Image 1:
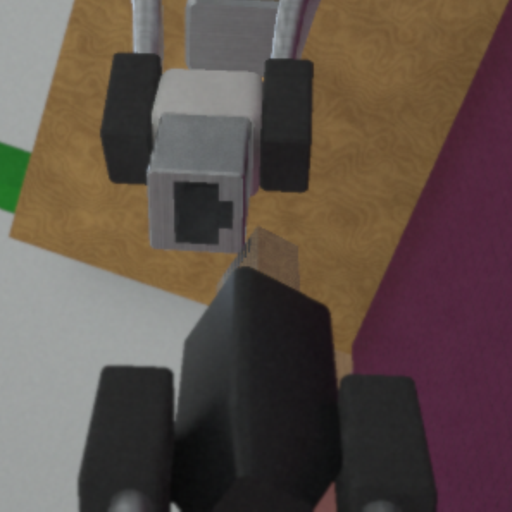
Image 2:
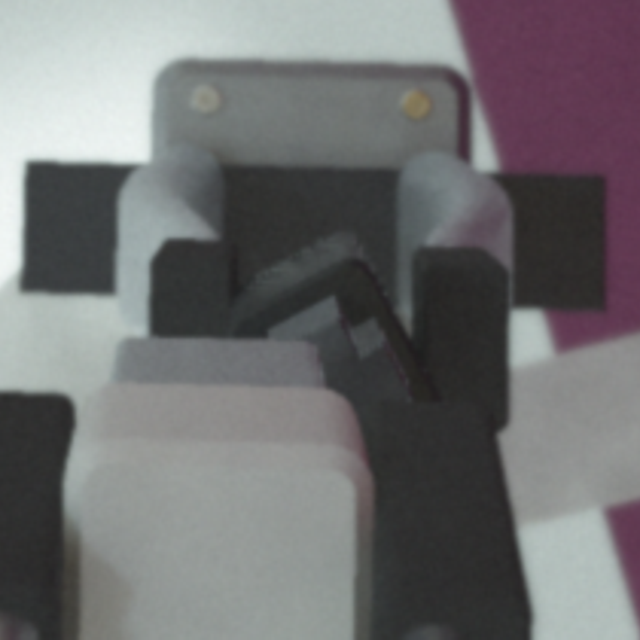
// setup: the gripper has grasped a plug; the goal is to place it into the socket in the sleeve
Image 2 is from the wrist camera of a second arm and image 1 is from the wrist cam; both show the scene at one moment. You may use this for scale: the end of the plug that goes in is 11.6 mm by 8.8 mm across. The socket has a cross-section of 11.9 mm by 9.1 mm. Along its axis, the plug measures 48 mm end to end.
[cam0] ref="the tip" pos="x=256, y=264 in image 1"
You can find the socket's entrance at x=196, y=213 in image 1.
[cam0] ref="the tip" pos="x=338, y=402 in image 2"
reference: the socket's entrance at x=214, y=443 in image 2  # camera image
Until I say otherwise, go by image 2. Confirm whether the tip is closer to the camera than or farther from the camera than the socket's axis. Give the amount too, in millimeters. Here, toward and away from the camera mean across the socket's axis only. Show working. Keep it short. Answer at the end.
Image 2: tip at x=338, y=402, socket at x=214, y=443
Image 1: tip at x=256, y=264, socket at x=196, y=213
Let g be the gap along the axis, d the offset away from image 2's camera, and s the offset to the right in image 2
s ≈ 9.7 mm
In image 2 it looks 3.1 mm out along the axis: 0.31 g - 0.95 d + 0.1 s = 3.1
In image 1 it looks 5.8 mm out along the axis: 0.61 g - 0.79 d = 5.8
Solving: g = 11.4 mm, d = 1.5 mm
So: farther, 1.5 mm

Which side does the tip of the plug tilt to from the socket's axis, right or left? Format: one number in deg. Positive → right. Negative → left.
-1

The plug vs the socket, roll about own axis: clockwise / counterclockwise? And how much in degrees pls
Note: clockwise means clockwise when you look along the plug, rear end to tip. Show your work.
Across its tip, its midline runs from x=289, y=428 to x=387, y=376
Matched to the socket, that would run from x=282, y=400 to x=393, y=404
So it's rolled about 29° clockwise
So: clockwise, 29 degrees

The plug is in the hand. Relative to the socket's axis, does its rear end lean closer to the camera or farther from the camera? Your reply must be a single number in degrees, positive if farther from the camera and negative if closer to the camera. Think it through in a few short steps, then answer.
Tip at x=338, y=402
30 mm back along its center line: x=328, y=346
If it were straight, that would be at x=316, y=307
The difference has a component of 39.8 px farther from the camera
At about 10.44 px/mm, that's 39.8 / 10.44 = 3.8 mm
Its rear end leans asin(3.8 / 30) = 7° that way, so its tip points closer to the camera
So: 7
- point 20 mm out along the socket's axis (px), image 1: x=182, y=302
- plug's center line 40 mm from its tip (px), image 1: x=255, y=467
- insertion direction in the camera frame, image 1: [0.10, -0.50, 0.86]
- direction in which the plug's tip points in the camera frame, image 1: [0.06, -0.39, 0.92]
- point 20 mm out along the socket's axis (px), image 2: x=213, y=366
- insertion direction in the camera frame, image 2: [-0.03, 0.02, -1.00]
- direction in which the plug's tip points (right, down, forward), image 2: [-0.07, -0.11, -0.99]
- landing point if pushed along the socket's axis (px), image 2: x=348, y=449
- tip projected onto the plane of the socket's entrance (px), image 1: x=260, y=216

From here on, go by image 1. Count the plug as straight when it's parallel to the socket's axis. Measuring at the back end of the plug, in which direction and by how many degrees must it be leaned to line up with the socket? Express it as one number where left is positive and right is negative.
+2°

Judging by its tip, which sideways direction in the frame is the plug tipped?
Left

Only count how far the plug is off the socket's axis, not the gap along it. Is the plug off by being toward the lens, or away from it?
Toward the lens, 1.0 mm.

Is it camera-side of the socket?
Yes.
